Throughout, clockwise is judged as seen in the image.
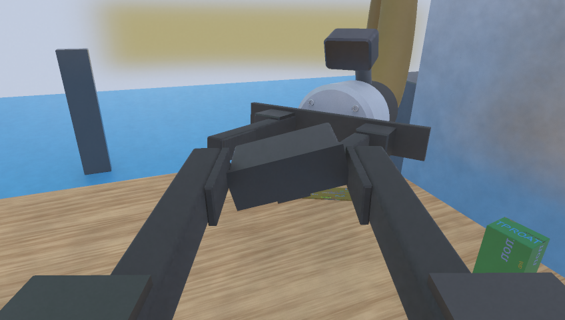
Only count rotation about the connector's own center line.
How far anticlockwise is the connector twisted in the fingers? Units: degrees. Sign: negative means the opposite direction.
14

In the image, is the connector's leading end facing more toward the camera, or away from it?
away
